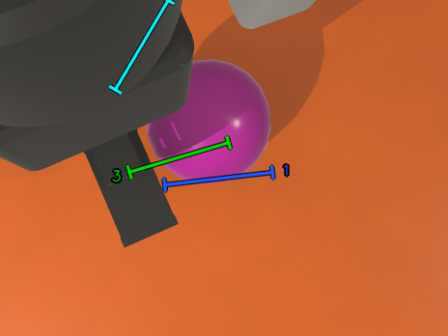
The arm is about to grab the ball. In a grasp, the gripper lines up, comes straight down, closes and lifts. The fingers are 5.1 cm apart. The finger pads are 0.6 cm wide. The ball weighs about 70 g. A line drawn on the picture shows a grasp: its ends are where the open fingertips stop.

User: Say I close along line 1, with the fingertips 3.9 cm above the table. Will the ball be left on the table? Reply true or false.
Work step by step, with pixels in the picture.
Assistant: Open fingertips: (164, 184) and (272, 172)
Way in: clear.
The fingers overlap it by 0.7 cm from their tips.
They only catch its edge, so the first finger pushes it aside.
Answer: true
